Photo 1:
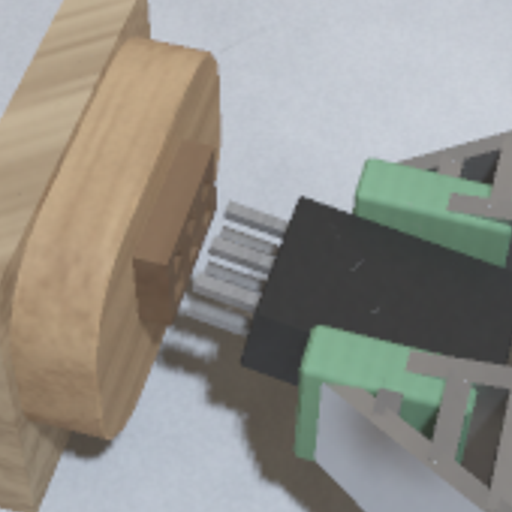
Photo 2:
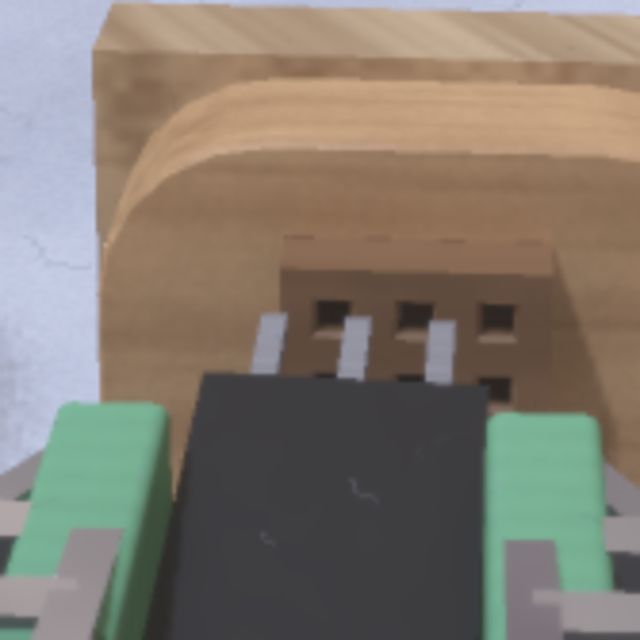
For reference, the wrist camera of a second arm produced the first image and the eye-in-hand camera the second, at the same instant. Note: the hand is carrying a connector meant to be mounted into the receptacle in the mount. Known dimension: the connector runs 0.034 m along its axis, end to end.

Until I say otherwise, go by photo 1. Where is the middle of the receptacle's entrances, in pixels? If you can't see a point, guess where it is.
[193, 235]

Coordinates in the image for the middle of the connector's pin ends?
[207, 257]

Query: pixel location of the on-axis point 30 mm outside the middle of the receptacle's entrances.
[451, 293]

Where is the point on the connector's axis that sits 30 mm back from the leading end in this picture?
[462, 348]

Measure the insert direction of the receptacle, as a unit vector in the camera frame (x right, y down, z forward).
[-0.97, -0.20, 0.13]

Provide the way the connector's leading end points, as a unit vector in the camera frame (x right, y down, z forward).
[-0.94, -0.33, 0.03]

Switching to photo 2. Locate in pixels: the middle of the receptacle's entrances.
[414, 357]

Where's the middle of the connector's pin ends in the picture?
[358, 361]

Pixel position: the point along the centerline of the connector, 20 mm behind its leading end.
[323, 633]

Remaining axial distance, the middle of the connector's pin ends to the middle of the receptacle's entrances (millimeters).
2.8 mm

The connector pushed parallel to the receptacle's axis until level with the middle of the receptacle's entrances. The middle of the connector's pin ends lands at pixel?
[361, 335]

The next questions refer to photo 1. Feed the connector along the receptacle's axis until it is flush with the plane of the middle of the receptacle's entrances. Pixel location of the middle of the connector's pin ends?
[183, 251]

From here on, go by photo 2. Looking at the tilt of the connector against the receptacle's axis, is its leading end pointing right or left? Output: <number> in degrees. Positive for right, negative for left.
1

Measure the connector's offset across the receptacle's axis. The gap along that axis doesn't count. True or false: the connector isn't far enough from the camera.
True

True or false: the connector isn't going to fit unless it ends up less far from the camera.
False

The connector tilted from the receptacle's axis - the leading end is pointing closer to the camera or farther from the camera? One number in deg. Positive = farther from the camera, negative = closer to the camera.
-10

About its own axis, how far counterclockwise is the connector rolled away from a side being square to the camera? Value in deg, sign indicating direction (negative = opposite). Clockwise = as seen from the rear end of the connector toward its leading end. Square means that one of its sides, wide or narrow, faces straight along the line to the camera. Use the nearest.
6

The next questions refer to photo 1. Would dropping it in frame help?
No

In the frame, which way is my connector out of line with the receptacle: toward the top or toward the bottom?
bottom
